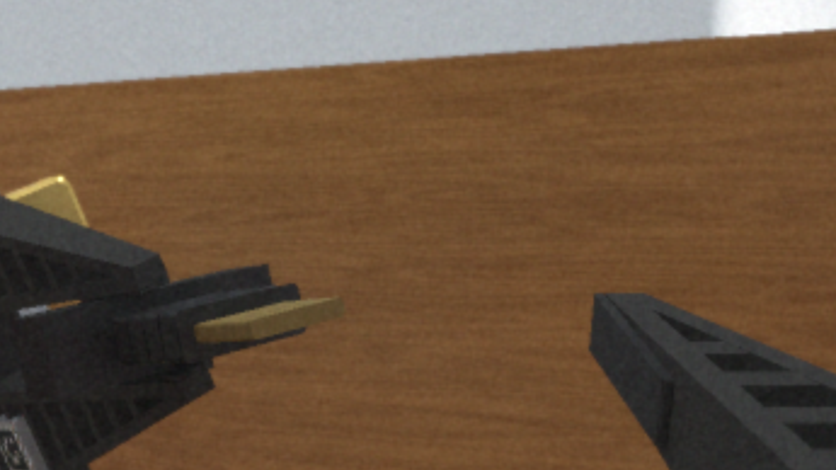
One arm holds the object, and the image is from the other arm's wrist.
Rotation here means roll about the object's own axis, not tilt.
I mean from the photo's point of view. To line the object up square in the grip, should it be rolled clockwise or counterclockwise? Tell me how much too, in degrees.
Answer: counterclockwise, 12.7 degrees
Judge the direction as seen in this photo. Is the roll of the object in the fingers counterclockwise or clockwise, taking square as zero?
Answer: clockwise
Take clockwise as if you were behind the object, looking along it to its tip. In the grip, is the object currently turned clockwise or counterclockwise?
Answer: counterclockwise
